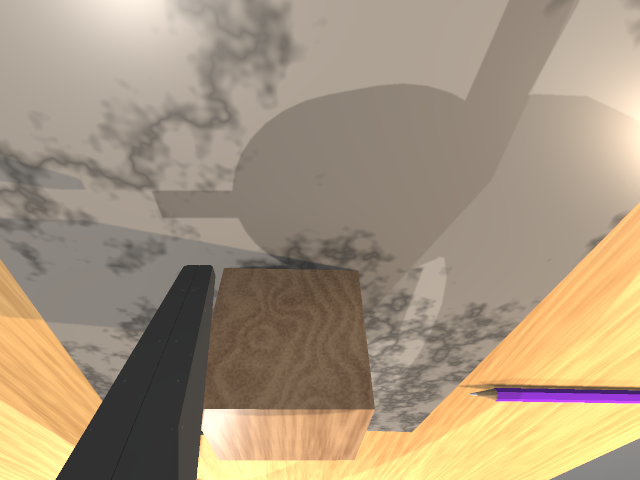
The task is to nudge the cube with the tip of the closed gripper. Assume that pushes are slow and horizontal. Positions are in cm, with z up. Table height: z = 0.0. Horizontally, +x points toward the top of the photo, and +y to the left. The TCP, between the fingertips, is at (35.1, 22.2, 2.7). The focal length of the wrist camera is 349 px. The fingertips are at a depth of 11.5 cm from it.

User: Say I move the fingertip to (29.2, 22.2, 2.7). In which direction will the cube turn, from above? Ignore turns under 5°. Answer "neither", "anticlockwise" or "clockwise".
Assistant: anticlockwise
